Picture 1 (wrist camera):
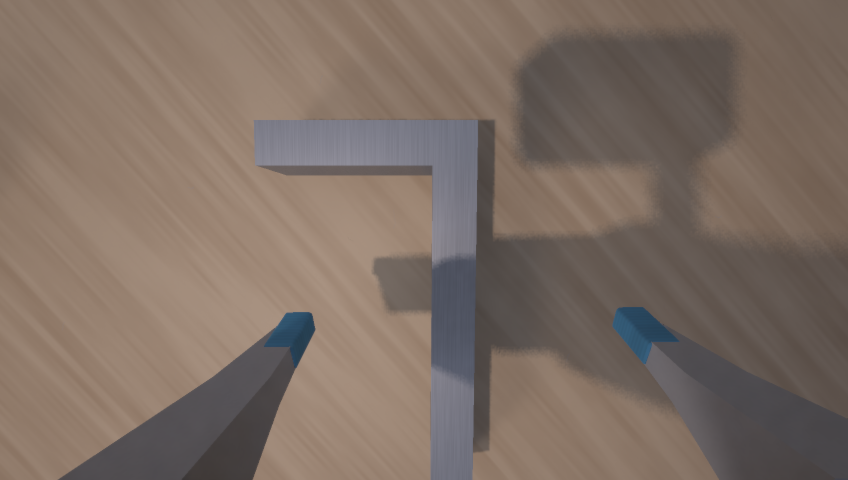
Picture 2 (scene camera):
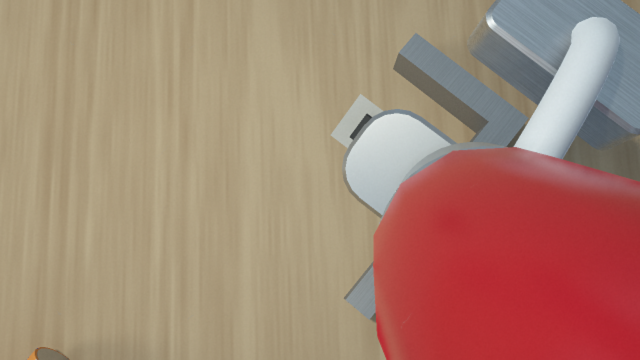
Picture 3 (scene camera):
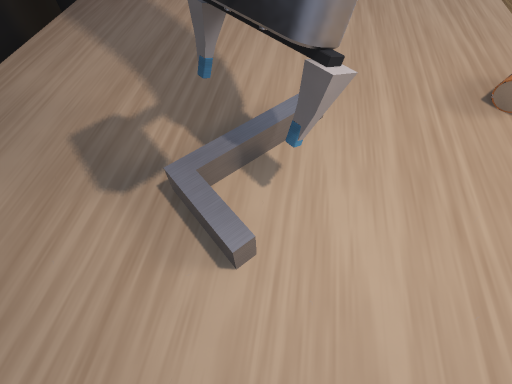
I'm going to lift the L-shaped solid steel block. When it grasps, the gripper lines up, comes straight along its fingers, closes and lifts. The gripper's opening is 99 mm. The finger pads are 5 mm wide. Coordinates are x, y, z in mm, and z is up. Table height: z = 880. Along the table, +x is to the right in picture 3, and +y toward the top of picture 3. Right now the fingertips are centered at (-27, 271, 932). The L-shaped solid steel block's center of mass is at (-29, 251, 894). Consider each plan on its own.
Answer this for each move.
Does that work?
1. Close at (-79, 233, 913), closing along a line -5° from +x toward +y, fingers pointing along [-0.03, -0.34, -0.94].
No.
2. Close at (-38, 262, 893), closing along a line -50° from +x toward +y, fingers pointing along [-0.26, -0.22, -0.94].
Yes.
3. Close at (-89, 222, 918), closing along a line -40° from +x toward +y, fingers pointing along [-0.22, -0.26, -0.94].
No.
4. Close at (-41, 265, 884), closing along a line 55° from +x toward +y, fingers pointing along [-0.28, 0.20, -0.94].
No.
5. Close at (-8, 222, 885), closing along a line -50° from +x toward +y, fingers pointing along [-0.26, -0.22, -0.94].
No.
